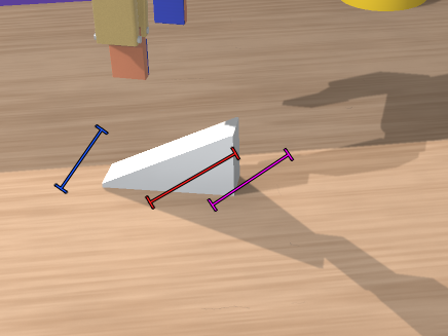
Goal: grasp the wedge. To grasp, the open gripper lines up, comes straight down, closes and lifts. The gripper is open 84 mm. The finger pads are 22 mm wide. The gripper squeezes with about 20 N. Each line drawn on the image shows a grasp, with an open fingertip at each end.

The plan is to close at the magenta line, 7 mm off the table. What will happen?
It slips out as the fingers close.
